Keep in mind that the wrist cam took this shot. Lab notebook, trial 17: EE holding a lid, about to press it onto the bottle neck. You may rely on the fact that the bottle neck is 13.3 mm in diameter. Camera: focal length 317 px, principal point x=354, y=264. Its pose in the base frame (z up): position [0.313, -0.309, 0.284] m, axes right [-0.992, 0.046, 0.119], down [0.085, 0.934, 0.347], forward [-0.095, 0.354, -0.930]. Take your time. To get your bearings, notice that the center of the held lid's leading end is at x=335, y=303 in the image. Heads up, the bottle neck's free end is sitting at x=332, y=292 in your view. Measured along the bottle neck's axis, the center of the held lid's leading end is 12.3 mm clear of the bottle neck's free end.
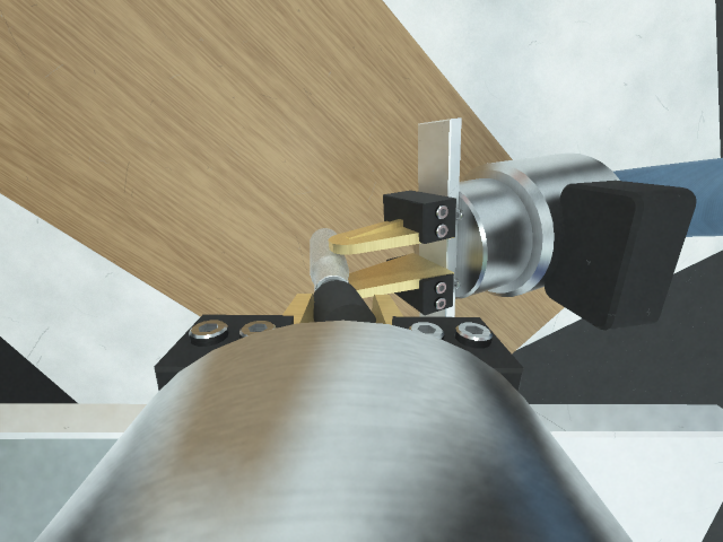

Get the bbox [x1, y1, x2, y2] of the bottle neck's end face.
[314, 275, 350, 308]
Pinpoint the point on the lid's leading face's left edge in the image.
x=310, y=308
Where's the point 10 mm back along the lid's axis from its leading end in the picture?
x=341, y=315
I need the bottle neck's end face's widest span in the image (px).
36
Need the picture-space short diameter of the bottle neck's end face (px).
32
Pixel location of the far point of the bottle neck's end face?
x=335, y=307
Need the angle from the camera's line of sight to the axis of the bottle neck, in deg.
26
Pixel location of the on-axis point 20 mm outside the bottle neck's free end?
x=337, y=319
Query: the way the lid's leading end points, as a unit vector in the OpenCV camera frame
[-0.24, -0.26, 0.94]
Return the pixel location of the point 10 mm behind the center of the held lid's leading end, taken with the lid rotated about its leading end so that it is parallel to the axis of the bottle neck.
x=337, y=318
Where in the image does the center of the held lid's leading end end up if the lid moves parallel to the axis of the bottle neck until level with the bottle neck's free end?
x=332, y=287
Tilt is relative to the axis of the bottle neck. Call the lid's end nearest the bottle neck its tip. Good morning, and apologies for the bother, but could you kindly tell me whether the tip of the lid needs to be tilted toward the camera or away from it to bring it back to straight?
Toward
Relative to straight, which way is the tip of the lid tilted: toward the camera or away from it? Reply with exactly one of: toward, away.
away
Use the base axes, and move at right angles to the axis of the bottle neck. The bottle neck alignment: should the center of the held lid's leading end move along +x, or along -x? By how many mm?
0 mm
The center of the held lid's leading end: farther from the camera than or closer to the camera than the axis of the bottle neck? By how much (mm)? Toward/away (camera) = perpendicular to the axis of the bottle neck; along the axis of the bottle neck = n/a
2 mm closer
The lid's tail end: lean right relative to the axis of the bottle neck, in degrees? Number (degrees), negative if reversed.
7
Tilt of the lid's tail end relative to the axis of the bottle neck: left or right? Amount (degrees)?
7° right
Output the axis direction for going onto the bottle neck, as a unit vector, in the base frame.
[0.01, 0.00, -1.00]
